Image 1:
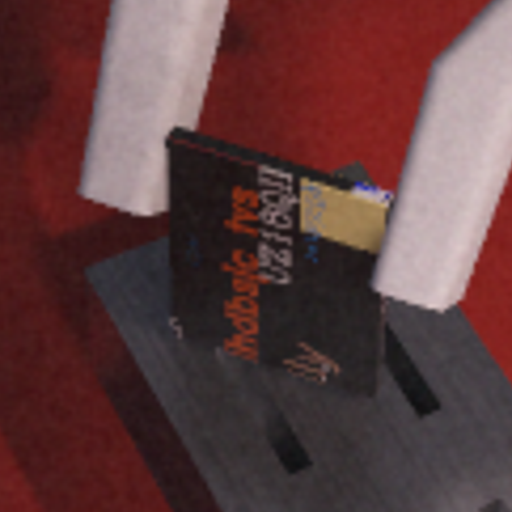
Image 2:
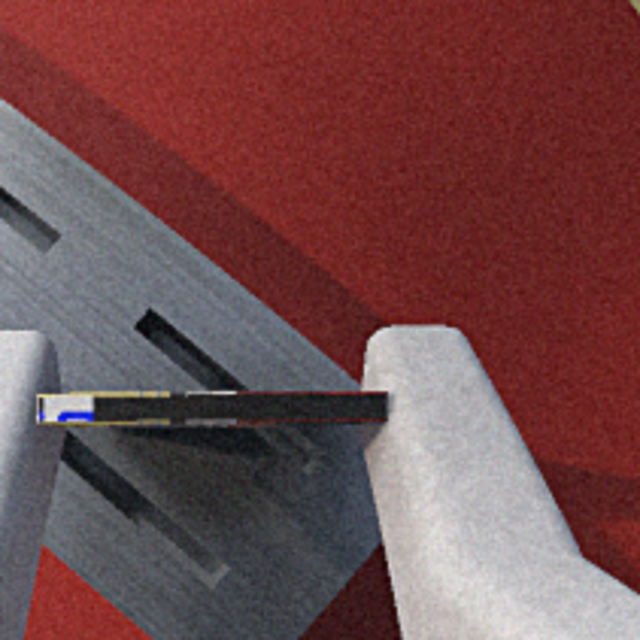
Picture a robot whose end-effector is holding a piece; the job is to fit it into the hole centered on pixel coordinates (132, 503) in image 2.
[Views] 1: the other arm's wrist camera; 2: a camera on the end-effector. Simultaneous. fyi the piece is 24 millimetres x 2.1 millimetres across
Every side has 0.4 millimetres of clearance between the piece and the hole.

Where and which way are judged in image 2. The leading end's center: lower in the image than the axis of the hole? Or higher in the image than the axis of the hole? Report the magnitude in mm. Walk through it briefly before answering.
Leading end at (211, 417), hole at (132, 503)
Gap along the axis ≈ 1.8 mm
Pushed straight in, it lands at (211, 418)
Its miss has a component of 85.4 px up in the image
Scale that way ≈ 9.36 px/mm
Offset = 85.4 / 9.36 = 9.1 mm
So: higher, 9.1 mm

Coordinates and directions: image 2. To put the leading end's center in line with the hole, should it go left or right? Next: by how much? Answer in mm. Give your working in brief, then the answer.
Leading end at (211, 417), hole at (132, 503)
Gap along the axis ≈ 1.8 mm
Pushed straight in, it lands at (211, 418)
Its miss has a component of 78.9 px right
Scale that way ≈ 9.35 px/mm
Offset = 78.9 / 9.35 = 8.4 mm
So: left, 8.4 mm

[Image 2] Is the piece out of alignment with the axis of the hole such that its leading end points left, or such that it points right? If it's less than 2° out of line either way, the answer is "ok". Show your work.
Leading end at (211, 417)
30 mm back along its center line: (212, 408)
If it were straight, that would be at (210, 386)
The difference has a component of 2.1 px right
At about 14.41 px/mm, that's 2.1 / 14.41 = 0.1 mm
Its back end leans asin(0.1 / 30) = 0° that way
So: ok

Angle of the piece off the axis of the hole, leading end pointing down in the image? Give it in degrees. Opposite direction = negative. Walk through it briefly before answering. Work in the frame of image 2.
Leading end at (211, 417)
30 mm back along its center line: (212, 408)
If it were straight, that would be at (210, 386)
The difference has a component of 21.5 px down in the image
At about 14.36 px/mm, that's 21.5 / 14.36 = 1.5 mm
Its back end leans asin(1.5 / 30) = 3° that way, so its leading end points up in the image
So: -3

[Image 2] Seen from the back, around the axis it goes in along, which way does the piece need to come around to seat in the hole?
Clockwise

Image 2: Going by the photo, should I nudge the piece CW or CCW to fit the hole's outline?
Nudge it 41° CW.

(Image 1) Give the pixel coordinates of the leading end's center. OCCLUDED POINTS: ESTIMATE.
(276, 360)

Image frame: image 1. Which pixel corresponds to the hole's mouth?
(378, 331)

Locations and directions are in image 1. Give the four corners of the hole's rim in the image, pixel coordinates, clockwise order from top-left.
(315, 258), (338, 248), (443, 408), (419, 418)

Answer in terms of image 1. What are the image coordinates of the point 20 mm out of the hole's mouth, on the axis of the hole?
(382, 220)

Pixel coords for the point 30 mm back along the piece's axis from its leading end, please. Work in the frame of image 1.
(279, 177)

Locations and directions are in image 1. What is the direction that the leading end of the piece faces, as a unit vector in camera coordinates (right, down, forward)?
[-0.07, 0.68, 0.73]

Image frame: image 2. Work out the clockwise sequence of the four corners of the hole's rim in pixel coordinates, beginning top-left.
(54, 418), (229, 568), (211, 589), (37, 439)

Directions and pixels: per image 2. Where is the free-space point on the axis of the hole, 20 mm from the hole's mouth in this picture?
(109, 511)

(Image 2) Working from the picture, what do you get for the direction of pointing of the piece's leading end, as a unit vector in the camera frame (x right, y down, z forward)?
[0.06, 0.01, 1.00]

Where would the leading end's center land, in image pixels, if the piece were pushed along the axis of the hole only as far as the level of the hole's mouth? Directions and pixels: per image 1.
(276, 370)

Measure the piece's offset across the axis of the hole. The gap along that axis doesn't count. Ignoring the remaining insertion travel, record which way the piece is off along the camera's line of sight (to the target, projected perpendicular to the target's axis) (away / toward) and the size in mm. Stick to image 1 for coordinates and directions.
Toward, 5.4 mm

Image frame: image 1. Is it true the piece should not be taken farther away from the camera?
No
